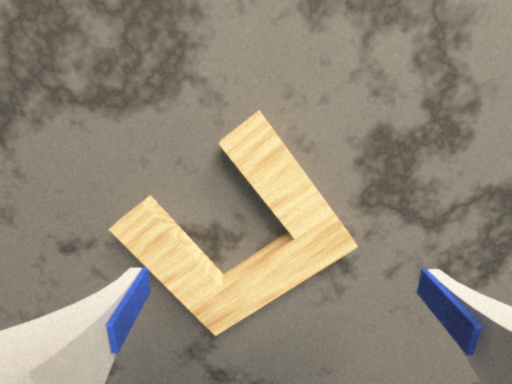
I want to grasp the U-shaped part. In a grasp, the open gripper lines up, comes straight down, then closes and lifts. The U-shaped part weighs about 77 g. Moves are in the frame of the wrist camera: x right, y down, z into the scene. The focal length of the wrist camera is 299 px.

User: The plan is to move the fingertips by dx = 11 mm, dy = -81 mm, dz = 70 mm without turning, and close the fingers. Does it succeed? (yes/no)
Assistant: no

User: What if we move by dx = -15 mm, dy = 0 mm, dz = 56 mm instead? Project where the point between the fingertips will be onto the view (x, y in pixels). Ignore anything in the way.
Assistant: [245, 248]

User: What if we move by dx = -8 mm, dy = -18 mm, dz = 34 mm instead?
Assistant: [259, 218]
